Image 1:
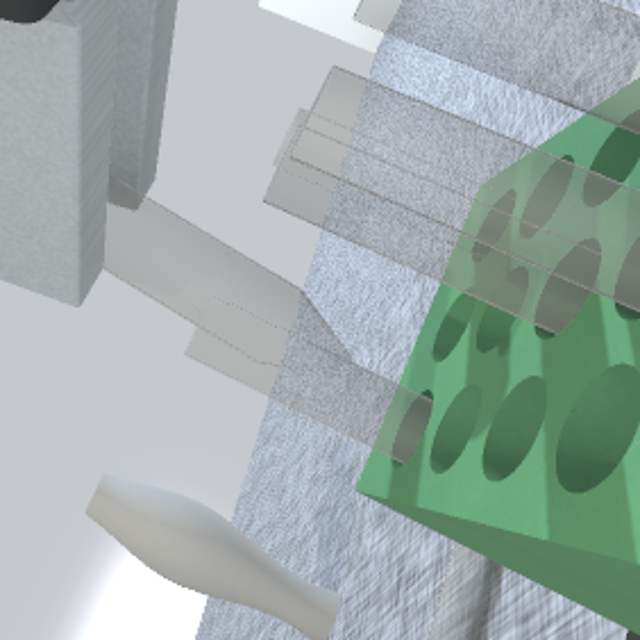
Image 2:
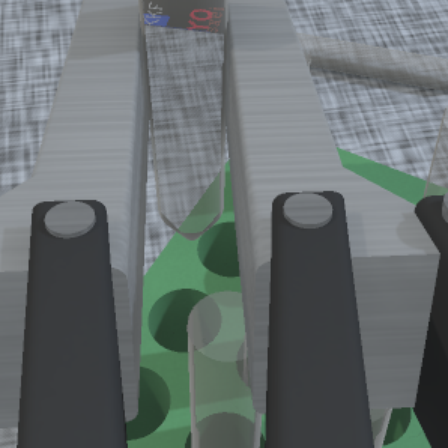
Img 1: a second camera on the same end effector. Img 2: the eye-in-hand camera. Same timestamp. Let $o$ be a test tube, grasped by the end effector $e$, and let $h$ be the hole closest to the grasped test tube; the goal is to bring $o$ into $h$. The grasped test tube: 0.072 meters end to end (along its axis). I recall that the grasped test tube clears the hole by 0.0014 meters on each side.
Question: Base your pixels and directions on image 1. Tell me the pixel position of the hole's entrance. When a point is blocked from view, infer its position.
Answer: (513, 428)
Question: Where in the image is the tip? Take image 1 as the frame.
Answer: (346, 366)
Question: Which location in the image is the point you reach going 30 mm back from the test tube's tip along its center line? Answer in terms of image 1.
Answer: (156, 252)
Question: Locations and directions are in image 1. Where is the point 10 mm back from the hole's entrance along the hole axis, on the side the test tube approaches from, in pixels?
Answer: (436, 391)
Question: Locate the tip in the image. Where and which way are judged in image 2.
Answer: (191, 233)
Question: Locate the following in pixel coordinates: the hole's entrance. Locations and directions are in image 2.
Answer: (184, 319)
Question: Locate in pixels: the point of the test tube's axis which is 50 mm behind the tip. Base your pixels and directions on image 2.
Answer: (185, 60)
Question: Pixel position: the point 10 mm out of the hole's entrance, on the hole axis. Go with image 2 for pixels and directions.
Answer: (183, 290)
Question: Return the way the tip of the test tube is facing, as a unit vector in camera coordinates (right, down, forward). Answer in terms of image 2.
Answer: [-0.02, 0.62, 0.78]
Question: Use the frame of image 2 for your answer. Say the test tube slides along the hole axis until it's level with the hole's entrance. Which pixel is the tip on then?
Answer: (193, 296)
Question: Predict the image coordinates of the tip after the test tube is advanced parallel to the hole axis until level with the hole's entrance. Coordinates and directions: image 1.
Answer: (491, 436)
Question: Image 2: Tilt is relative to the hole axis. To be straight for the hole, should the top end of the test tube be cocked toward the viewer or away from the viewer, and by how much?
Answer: Away from the viewer, 9°
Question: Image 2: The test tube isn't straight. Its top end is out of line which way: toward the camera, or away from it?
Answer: toward
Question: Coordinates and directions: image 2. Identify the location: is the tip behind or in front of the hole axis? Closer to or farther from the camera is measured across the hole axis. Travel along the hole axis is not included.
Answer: Behind
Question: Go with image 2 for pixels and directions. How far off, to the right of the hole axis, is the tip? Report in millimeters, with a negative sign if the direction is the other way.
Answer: 1.9
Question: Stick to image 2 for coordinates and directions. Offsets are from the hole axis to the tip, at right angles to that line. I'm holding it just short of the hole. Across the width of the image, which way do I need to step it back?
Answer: To the left.
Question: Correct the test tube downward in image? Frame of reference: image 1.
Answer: No
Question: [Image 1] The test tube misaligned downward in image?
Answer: Yes
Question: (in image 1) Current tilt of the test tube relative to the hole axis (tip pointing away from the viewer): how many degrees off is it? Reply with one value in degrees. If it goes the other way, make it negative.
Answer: 7
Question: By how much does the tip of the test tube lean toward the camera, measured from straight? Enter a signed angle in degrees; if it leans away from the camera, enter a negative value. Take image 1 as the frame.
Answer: -7°
